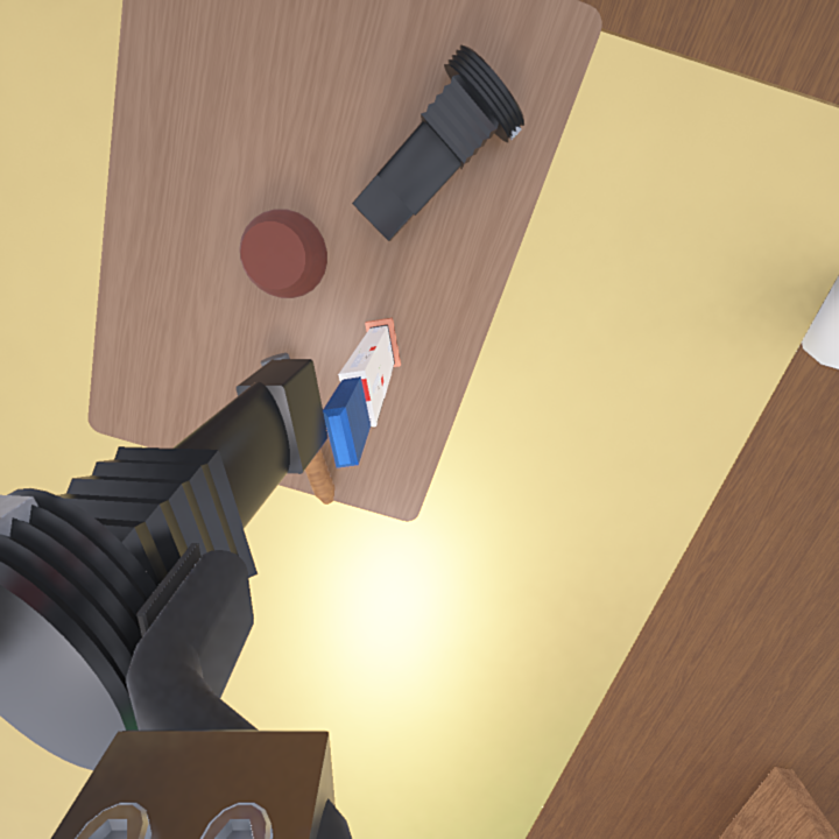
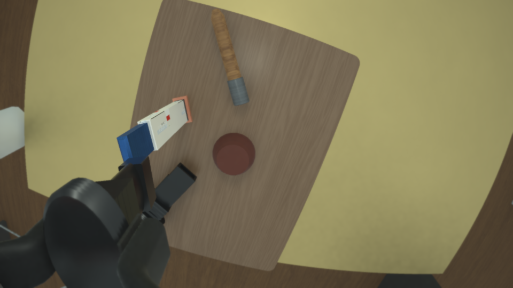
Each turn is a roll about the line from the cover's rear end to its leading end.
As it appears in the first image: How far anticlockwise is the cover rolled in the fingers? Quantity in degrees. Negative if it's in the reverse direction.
5
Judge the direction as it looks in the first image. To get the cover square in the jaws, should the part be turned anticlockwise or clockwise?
clockwise
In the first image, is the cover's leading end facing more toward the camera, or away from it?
away
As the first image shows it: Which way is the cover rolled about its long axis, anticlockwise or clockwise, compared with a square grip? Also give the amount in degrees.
5 degrees anticlockwise
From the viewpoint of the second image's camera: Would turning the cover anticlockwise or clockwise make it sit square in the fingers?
clockwise
